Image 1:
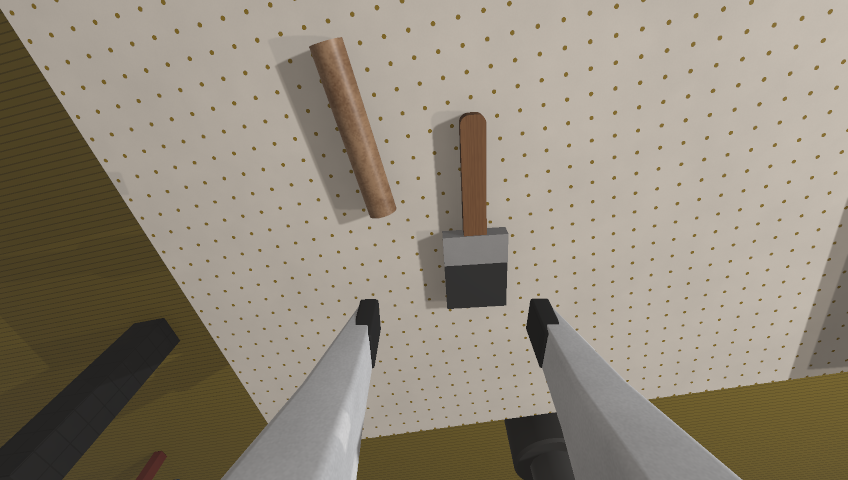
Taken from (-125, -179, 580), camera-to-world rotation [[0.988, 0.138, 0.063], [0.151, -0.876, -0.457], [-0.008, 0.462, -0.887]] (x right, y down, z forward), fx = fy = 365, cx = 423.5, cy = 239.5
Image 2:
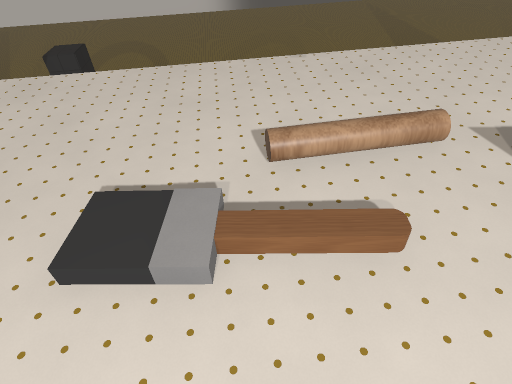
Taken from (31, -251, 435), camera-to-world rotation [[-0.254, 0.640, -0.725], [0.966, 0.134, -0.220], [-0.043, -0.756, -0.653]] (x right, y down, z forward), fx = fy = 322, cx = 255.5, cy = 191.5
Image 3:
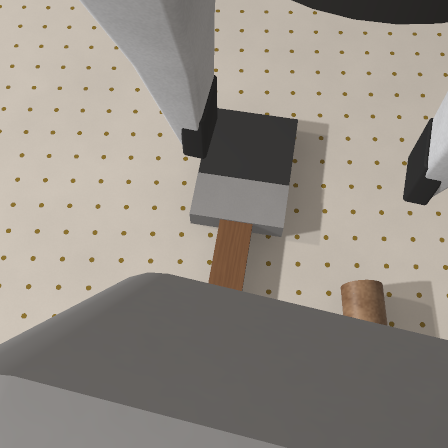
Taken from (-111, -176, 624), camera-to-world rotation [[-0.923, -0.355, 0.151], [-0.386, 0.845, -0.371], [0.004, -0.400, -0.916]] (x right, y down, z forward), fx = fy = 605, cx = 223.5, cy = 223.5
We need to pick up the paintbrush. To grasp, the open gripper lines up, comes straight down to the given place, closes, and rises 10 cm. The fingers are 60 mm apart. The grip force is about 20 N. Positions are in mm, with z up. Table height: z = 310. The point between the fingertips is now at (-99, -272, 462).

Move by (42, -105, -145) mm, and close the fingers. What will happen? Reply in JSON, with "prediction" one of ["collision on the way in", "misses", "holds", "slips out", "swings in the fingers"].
{"prediction": "collision on the way in"}

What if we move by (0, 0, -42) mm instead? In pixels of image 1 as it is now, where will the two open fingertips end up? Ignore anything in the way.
(389, 261) and (507, 261)

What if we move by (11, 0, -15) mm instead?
(407, 296) and (543, 295)

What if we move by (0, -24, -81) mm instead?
(390, 262) and (485, 261)

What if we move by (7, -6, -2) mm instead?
(395, 324) and (538, 323)
